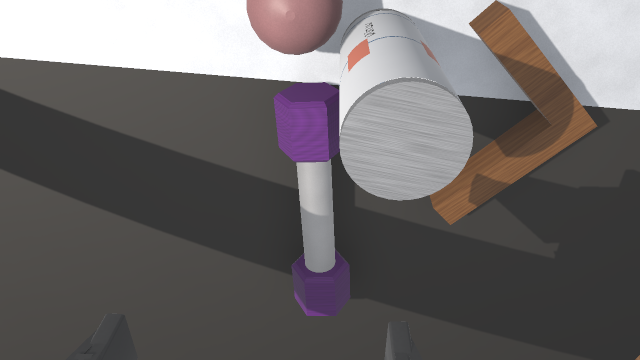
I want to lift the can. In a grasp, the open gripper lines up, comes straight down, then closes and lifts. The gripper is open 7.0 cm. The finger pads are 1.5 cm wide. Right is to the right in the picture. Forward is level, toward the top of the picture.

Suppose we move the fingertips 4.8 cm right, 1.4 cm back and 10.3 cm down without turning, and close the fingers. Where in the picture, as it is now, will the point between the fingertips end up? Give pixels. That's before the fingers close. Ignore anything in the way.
(392, 186)

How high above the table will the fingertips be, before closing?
11.3 cm

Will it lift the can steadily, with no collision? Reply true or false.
false
